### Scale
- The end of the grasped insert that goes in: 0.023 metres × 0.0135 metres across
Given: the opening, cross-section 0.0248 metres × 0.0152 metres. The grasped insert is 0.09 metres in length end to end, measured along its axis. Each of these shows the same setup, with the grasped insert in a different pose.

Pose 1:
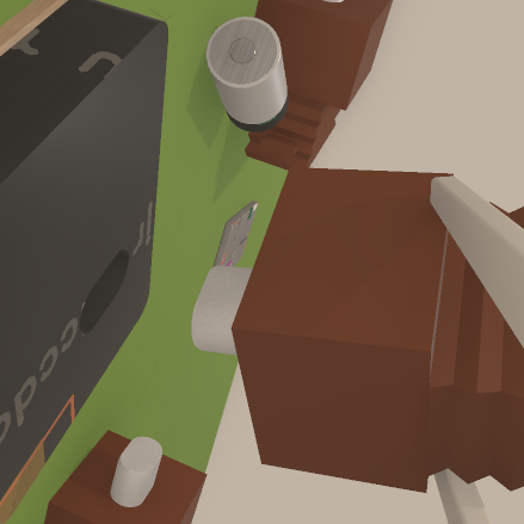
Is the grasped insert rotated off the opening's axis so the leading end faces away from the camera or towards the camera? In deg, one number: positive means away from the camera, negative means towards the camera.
9

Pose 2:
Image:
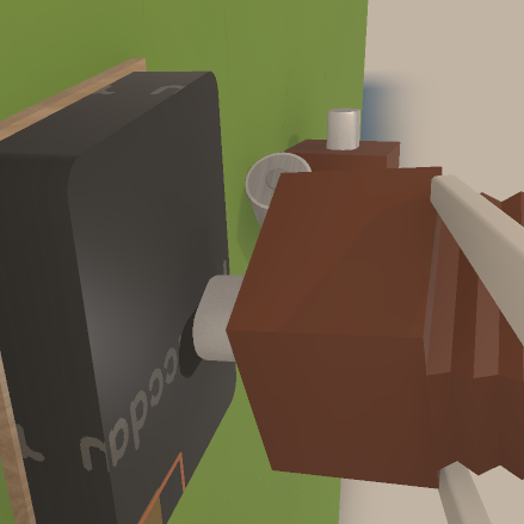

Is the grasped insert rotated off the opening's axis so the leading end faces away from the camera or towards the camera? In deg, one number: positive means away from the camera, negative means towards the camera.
3
